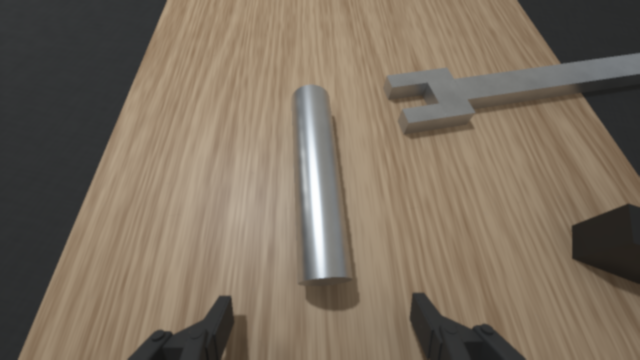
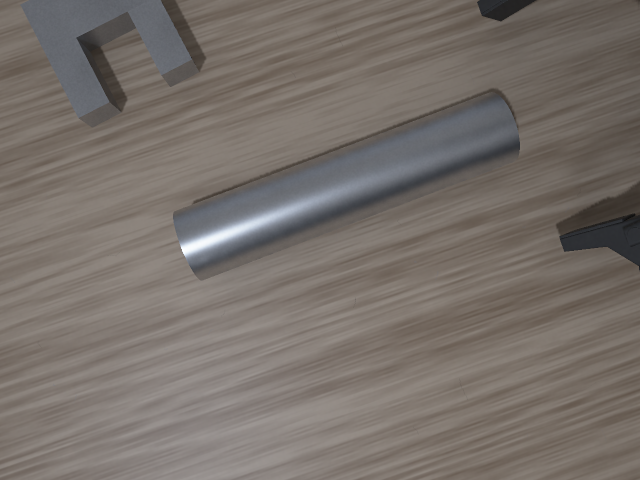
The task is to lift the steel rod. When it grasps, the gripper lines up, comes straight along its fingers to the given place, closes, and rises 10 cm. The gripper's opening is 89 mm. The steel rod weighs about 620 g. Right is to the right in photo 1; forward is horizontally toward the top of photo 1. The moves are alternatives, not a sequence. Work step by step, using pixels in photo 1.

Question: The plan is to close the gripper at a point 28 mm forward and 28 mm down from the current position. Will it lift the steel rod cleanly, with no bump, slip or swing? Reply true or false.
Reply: Open fingertips: (250, 263) and (389, 261)
Their height above the table: -16 mm
Way in: a finger hits the table at (406, 305).
Answer: false

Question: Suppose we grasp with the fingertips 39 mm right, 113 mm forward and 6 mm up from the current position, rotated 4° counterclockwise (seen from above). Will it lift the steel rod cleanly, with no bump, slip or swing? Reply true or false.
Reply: Open fingertips: (314, 127) and (441, 121)
Their height above the table: 17 mm
Way in: a finger hits the steel rod at (315, 144).
Answer: false

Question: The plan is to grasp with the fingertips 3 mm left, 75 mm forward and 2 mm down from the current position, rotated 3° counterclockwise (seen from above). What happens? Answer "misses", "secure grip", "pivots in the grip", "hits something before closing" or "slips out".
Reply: Open fingertips: (247, 181) and (385, 174)
Their height above the table: 10 mm
Way in: clear.
The fingers overlap it by 34 mm from their tips.
Width at the pads: 27 mm
Once gripped, the pads press on it head-on.
Weight: about 620 g
Center of mass: (316, 174)
The pads can hold that.
Answer: secure grip

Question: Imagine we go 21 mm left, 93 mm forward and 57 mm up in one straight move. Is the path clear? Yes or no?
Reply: Path of the gripper's tip: (322, 307) to (281, 86)
Height above the table: 12 mm to 68 mm
Nothing is in the way.
Answer: Yes

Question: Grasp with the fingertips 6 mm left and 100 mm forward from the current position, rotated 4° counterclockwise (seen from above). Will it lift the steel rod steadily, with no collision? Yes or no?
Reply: Open fingertips: (247, 148) and (378, 140)
Their height above the table: 12 mm
Way in: clear.
The fingers overlap it by 31 mm from their tips.
Width at the pads: 27 mm
Once gripped, the pads press on it head-on.
Weight: about 620 g
Center of mass: (316, 174)
The pads can hold that.
Answer: Yes
